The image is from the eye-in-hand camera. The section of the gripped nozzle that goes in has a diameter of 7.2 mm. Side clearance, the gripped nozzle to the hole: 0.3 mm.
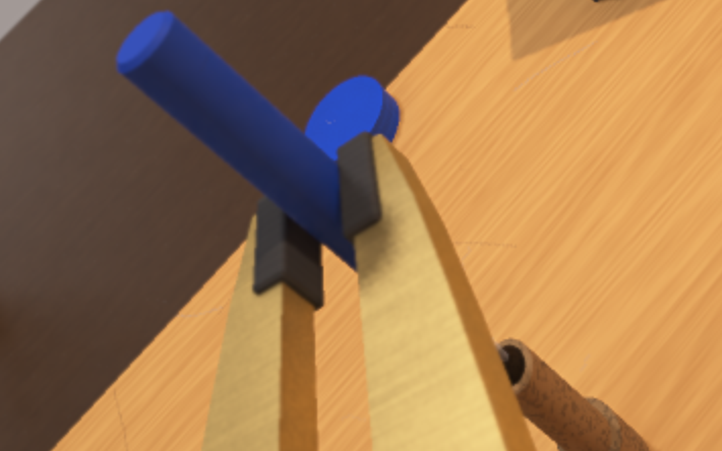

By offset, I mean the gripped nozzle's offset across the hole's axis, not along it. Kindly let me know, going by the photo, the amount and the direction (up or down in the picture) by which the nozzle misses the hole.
Up, 1 mm
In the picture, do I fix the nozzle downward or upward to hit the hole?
Fix it downward in the picture.
